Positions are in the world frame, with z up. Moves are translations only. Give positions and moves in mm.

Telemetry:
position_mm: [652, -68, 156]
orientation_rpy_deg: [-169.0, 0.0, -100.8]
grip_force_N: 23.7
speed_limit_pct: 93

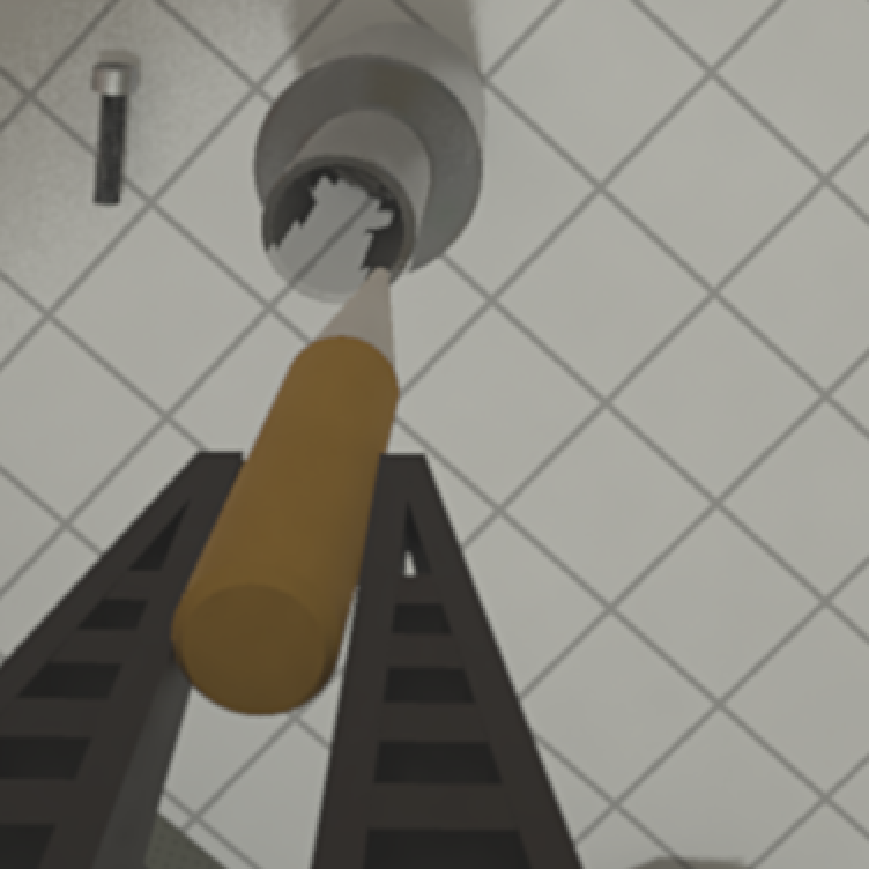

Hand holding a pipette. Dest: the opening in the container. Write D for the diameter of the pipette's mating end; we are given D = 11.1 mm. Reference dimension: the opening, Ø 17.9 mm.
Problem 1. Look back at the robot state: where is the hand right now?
[652, -68, 156]
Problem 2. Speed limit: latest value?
93%
